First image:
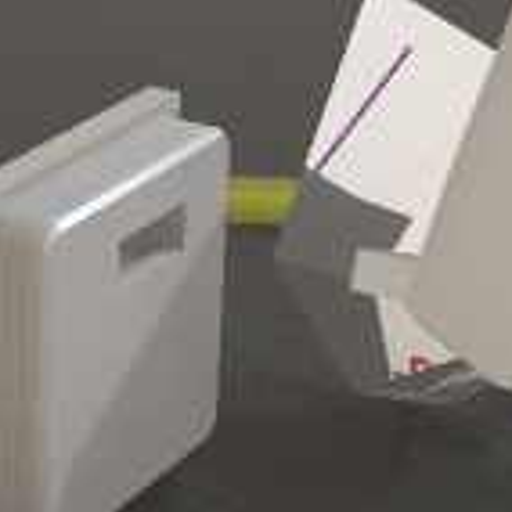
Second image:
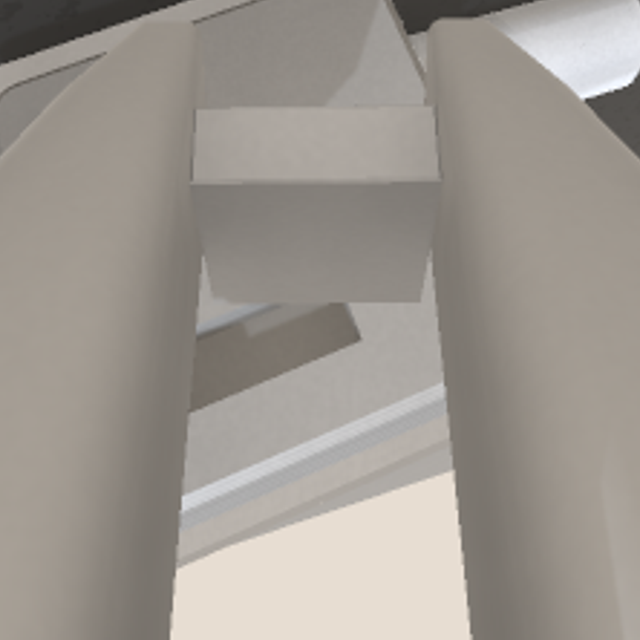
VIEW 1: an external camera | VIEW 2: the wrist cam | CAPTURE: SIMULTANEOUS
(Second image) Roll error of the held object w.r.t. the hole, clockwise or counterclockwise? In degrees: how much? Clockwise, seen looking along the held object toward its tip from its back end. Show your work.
Across its tip, its midline runs from x=215, y=271 to x=417, y=269
Matched to the hole, that would run from x=220, y=308 to x=409, y=233
So it's rolled about 20° clockwise
Answer: clockwise, 20 degrees

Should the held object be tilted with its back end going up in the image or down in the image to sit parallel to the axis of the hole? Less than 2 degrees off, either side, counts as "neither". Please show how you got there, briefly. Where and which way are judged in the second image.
Tip at x=316, y=270
20 mm back along its center line: x=315, y=173
If it were straight, that would be at x=309, y=175
The difference has a component of 2.4 px up in the image
At about 14.4 px/mm, that's 2.4 / 14.4 = 0.2 mm
Its back end leans asin(0.2 / 20) = 1° that way, so its tip points down in the image
Answer: neither

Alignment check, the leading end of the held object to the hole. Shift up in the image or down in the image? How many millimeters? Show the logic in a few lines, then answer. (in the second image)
Tip at x=316, y=270, hole at x=264, y=338
Gap along the axis ≈ 35.1 mm
Pushed straight in, it lands at x=325, y=382
Its miss has a component of 44.4 px down in the image
Scale that way ≈ 10.61 px/mm
Offset = 44.4 / 10.61 = 4.2 mm
Answer: up, 4.2 mm

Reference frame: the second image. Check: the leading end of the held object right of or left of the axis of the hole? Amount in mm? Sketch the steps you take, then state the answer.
Tip at x=316, y=270, hole at x=264, y=338
Gap along the axis ≈ 35.1 mm
Pushed straight in, it lands at x=325, y=382
Its miss has a component of 61.3 px right
Scale that way ≈ 9.61 px/mm
Offset = 61.3 / 9.61 = 6.4 mm
Answer: right, 6.4 mm

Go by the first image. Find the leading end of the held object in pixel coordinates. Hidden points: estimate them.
x=378, y=270

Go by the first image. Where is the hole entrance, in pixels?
x=152, y=247

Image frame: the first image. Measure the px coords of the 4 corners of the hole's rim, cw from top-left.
x=119, y=242, x=186, y=200, x=184, y=251, x=117, y=295

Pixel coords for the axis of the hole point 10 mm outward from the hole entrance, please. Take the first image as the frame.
x=217, y=262

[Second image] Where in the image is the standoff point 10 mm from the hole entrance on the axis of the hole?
x=259, y=309

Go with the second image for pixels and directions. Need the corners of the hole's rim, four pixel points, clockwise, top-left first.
x=168, y=336, x=335, y=268, x=362, y=340, x=189, y=413

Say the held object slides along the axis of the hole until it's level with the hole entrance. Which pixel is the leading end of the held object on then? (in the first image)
x=137, y=215

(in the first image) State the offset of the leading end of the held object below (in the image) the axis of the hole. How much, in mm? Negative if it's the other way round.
-3.8

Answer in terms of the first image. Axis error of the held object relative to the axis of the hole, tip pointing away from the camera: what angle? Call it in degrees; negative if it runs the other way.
1
